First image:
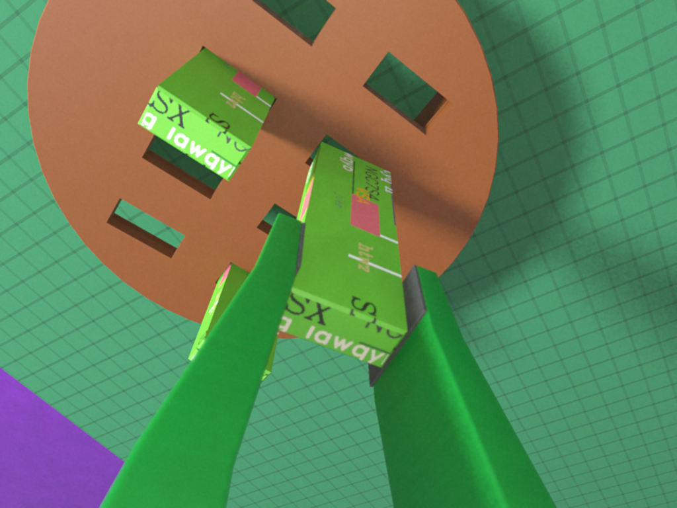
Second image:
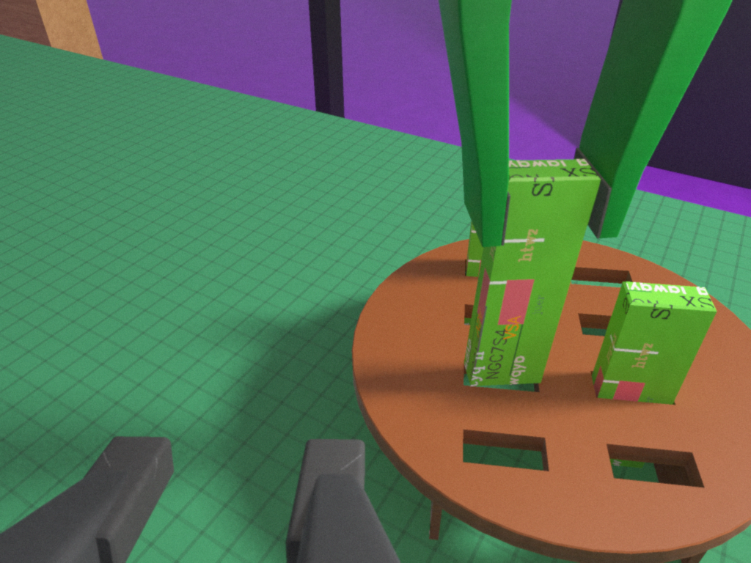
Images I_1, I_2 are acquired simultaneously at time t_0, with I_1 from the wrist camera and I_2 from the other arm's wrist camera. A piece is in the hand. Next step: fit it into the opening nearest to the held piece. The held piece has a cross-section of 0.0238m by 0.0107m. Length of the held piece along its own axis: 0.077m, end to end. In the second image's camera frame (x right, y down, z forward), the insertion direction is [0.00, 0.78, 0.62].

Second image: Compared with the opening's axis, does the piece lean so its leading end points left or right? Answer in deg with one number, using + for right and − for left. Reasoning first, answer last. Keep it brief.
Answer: Leading end at [501, 373]
50 mm back along its center line: [529, 253]
If it were straight, that would be at [524, 253]
The difference has a component of 4.7 px right
At about 3.61 px/mm, that's 4.7 / 3.61 = 1.3 mm
Its back end leans asin(1.3 / 50) = 1° that way, so its leading end points left
So: -1
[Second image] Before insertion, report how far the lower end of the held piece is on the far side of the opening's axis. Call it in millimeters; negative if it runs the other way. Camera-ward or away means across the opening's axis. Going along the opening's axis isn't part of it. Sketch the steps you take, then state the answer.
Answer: The second image: leading end at [501, 373], opening at [500, 375]
The first image: leading end at [349, 170], opening at [347, 170]
Let g be the gap along the axis, d the offset away from the second image's camera, and s the offset to the right in the second image
s ≈ 0.1 mm
In the second image it looks 0.6 mm out along the axis: 0.69 g + 0.72 d = 0.6
In the first image it looks 0.7 mm across the axis (right is positive): -0.72 d - 0.7 s = 0.7
Solving: g = 2.0 mm, d = -1.1 mm
So: -1.1
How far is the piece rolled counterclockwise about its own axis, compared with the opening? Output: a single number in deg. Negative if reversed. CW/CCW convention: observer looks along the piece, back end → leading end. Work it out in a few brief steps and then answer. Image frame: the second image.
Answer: Across its leading end, its midline runs from [468, 375] to [533, 372]
Matched to the opening, that would run from [468, 370] to [535, 377]
So it's rolled about 12° counterclockwise
So: 12
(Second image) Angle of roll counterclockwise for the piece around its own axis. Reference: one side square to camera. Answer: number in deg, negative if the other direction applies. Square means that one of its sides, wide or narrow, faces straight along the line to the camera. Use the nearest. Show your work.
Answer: Across its leading end, its midline runs from [468, 375] to [533, 372]
Square to the camera, that would run from [468, 365] to [534, 382]
So it's rolled about 24° counterclockwise
So: 24
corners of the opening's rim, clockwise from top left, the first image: [326, 134], [388, 178], [366, 204], [304, 162]
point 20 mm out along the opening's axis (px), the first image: [346, 198]
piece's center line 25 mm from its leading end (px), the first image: [346, 206]
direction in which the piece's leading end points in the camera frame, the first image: [0.05, -0.54, 0.84]
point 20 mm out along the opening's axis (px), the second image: [508, 332]
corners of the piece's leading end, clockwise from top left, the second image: [465, 365], [529, 362], [537, 382], [471, 386]
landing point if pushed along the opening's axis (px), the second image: [500, 378]
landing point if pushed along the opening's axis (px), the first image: [349, 168]
